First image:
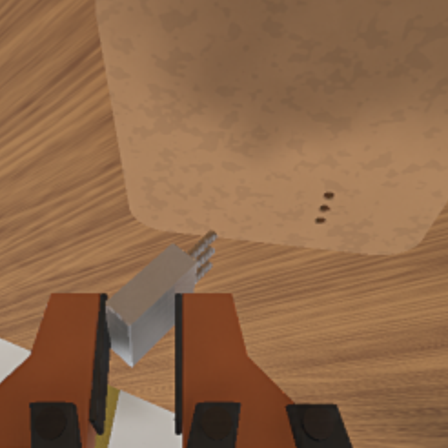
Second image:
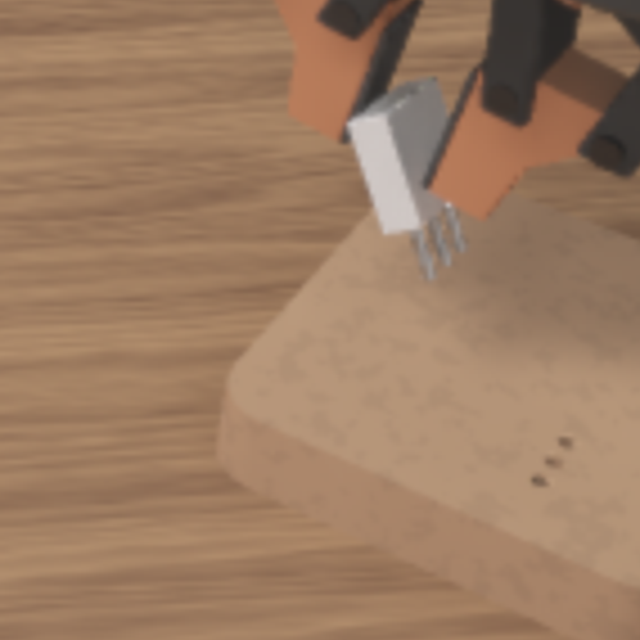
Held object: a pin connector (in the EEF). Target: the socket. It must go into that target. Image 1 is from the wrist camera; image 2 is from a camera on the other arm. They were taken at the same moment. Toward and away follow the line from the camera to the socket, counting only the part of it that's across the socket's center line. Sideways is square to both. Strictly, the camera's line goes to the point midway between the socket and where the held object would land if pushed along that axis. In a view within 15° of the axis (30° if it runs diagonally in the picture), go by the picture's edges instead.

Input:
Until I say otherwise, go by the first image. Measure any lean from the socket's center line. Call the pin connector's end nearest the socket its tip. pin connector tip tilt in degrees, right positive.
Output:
32.2
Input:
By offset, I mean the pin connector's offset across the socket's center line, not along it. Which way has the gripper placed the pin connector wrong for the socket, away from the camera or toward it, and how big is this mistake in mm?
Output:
Toward the camera, 10.7 mm.
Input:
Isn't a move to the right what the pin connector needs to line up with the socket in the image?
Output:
Yes
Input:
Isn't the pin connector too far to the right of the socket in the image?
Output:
No
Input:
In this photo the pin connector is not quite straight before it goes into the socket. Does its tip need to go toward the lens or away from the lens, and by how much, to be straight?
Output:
Toward the lens, 11.0°
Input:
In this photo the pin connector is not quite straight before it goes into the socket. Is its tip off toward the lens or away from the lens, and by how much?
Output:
Away from the lens, 11.0°
